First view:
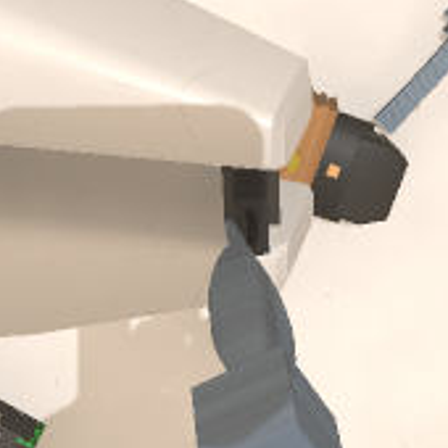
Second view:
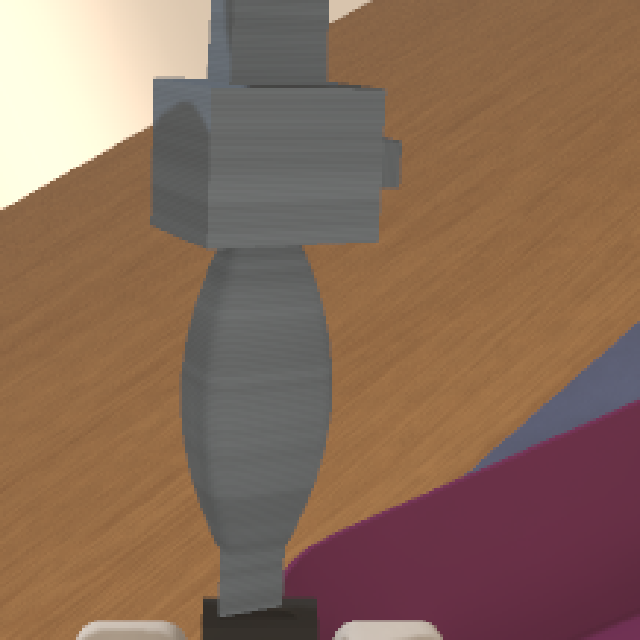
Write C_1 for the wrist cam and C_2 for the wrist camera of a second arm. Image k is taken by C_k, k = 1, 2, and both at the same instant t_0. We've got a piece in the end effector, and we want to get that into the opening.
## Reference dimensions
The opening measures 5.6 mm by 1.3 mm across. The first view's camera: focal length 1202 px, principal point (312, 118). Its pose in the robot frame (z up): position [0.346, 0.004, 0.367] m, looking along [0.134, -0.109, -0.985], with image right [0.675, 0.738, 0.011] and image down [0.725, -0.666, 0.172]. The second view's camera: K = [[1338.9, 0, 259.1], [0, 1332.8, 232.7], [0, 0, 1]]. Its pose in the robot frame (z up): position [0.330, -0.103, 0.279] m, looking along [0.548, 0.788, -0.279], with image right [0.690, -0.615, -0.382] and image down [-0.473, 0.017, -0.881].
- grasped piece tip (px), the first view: (236, 230)
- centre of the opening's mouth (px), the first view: (251, 227)
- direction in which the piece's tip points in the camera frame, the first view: [-0.16, -0.56, 0.82]
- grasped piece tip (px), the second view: (248, 609)
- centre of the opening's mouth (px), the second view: (259, 612)
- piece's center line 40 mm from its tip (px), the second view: (268, 44)
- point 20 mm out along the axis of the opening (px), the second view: (259, 355)
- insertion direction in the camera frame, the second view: [0.00, 0.96, 0.27]
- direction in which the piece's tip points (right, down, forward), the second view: [-0.03, 0.99, 0.16]
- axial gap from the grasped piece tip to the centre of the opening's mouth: 1.4 mm
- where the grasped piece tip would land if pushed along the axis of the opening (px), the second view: (248, 626)
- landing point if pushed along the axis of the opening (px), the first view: (236, 223)
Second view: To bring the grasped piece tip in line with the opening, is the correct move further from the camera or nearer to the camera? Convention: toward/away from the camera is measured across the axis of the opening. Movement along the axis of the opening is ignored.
further
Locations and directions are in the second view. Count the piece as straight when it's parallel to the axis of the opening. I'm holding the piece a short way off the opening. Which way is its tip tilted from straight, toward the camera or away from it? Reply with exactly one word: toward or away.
toward
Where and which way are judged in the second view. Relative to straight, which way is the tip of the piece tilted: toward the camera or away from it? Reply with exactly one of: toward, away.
toward
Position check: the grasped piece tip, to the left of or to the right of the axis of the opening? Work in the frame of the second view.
left
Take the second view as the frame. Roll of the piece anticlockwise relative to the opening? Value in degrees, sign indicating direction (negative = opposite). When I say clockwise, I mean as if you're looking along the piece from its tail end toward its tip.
25
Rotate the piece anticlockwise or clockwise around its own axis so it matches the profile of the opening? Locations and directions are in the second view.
clockwise
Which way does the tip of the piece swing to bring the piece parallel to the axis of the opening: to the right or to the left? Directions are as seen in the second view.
right
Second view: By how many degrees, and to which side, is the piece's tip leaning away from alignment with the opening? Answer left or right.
2 degrees, left
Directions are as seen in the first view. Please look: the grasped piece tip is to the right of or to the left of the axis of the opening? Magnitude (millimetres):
left, 1.9 mm
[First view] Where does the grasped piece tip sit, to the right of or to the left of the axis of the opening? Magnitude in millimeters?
left, 1.9 mm
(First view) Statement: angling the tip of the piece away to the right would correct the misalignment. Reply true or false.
true
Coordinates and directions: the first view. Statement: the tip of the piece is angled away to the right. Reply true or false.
false
